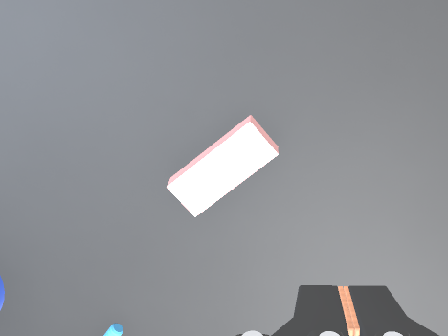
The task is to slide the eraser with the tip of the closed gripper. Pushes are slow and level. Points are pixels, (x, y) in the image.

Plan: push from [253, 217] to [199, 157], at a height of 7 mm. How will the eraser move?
It slides, and turns clockwise by about 40° (seen from above).
